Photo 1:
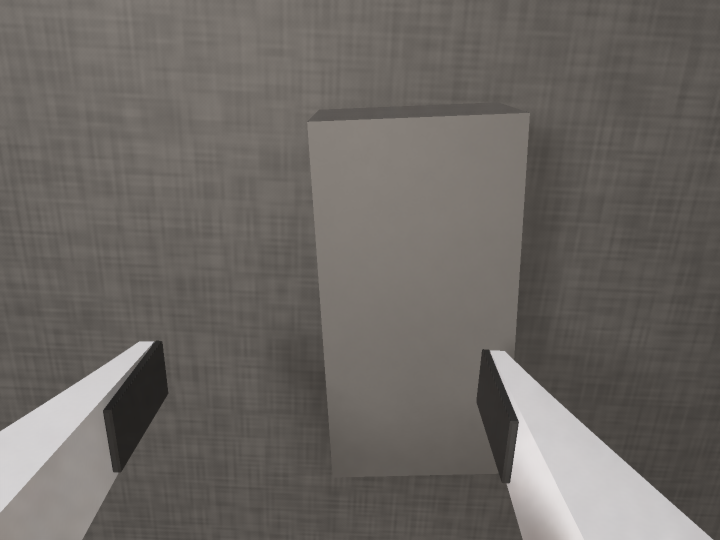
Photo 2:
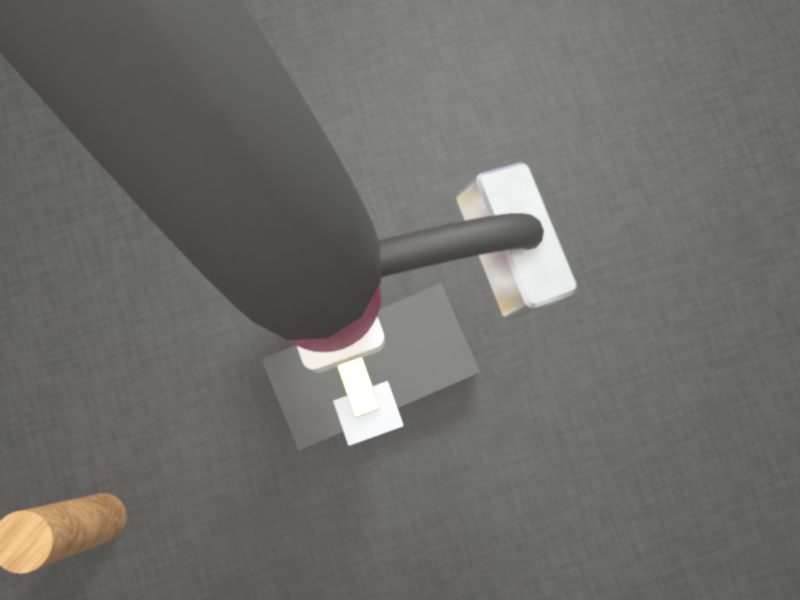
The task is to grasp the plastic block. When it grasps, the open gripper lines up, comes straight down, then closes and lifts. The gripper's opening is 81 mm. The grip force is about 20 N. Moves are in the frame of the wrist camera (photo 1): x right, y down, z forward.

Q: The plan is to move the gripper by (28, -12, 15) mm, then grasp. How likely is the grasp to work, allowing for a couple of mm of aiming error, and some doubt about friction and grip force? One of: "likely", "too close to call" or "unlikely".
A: too close to call

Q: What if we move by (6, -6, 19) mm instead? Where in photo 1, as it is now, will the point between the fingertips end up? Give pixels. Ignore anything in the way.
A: (346, 338)

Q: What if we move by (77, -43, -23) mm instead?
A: (666, 193)
